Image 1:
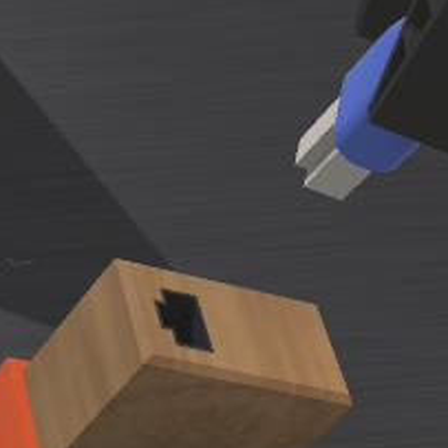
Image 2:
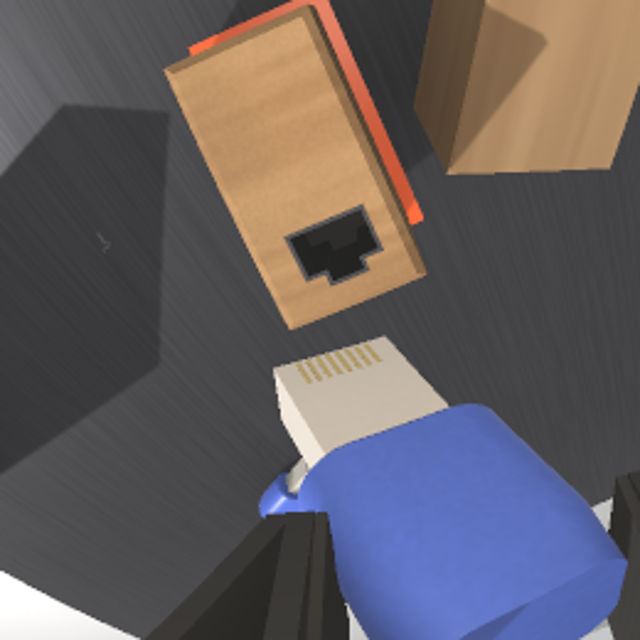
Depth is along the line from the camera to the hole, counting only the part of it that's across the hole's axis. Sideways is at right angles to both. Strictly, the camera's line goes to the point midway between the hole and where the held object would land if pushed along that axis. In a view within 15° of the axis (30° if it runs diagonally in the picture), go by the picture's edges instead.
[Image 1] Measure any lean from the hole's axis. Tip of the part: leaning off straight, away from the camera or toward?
Away
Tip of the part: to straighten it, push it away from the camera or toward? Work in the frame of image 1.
Toward
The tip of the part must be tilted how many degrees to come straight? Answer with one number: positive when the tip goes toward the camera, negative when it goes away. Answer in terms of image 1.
+23°
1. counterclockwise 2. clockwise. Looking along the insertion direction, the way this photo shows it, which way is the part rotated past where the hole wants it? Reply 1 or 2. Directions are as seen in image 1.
2
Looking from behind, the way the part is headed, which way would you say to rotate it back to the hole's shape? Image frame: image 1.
Counterclockwise.
